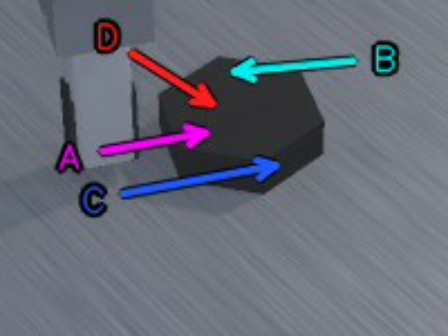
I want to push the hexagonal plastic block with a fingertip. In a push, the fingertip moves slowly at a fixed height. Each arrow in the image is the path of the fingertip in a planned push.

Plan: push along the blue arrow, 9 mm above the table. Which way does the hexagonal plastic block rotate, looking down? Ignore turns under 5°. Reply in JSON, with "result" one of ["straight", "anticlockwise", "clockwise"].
{"result": "anticlockwise"}
